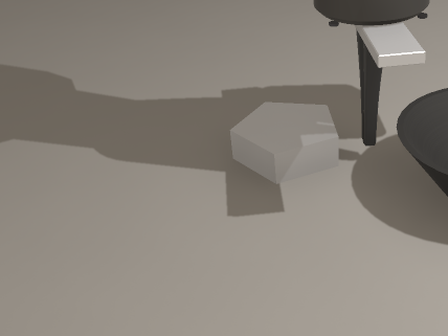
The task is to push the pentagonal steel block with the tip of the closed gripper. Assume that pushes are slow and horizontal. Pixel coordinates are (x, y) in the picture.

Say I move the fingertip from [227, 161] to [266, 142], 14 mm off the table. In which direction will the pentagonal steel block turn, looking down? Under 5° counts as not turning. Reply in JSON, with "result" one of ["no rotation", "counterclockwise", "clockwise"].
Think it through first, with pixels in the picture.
In the picture, it goes mostly right.
The center of mass is at [287, 138]. Projected to the push's height, it's at [287, 132].
The push's line passes through the center of mass.
Pushing right, through the center of mass, slides it with almost no turn.
Answer: {"result": "no rotation"}
